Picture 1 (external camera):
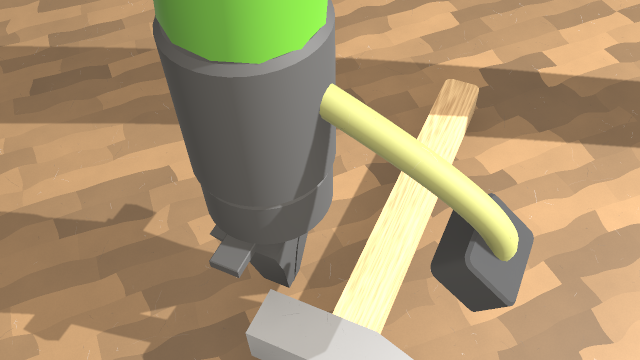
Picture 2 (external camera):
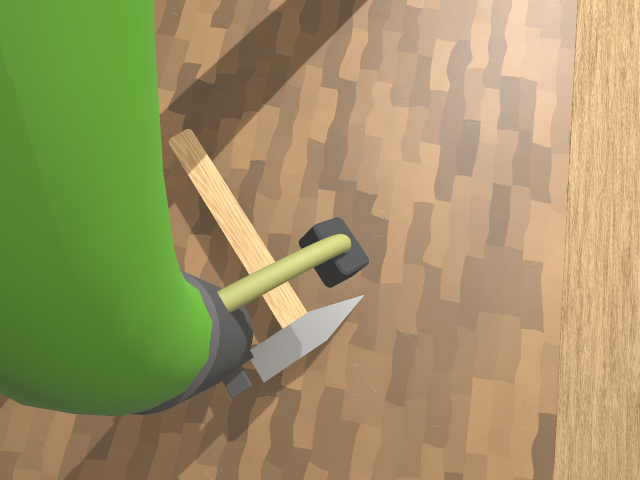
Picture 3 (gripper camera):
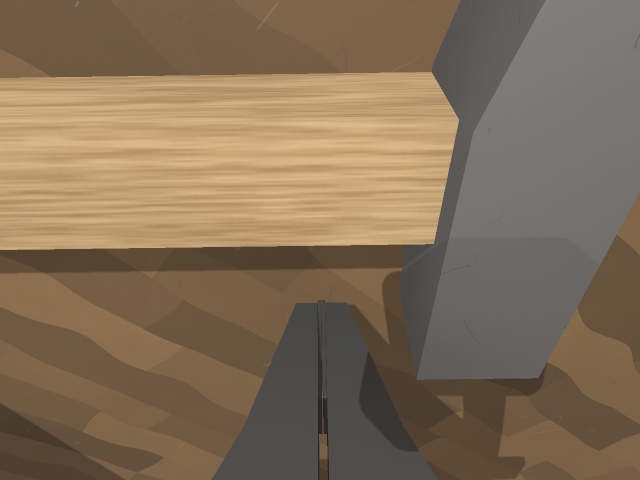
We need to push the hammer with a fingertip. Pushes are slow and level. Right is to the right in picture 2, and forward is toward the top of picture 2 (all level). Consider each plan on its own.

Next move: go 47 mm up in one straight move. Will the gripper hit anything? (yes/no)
no

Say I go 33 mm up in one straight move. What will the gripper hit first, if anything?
Nothing

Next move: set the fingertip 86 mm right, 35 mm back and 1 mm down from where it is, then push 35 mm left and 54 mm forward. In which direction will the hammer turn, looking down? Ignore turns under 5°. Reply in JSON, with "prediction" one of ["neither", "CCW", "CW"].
{"prediction": "neither"}
